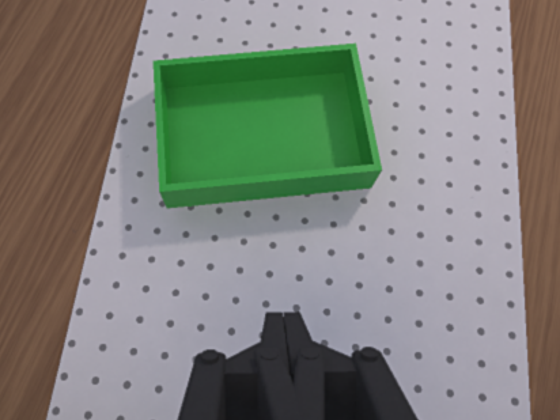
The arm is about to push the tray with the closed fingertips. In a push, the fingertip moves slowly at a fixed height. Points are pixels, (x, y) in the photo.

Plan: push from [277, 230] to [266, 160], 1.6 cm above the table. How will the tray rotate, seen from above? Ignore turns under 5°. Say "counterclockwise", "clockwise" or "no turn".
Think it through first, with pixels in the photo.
In the photo, it goes mostly up.
The center of mass is at [262, 128]. Projected to the push's height, it's at [262, 123].
The push's line passes through the center of mass.
Pushing up, through the center of mass, slides it with almost no turn.
Answer: no turn
